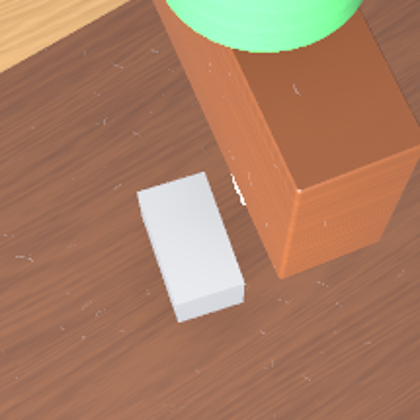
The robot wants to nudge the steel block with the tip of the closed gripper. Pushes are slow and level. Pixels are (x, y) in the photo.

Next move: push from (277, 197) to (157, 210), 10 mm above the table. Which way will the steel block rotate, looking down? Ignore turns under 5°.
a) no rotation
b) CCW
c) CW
b
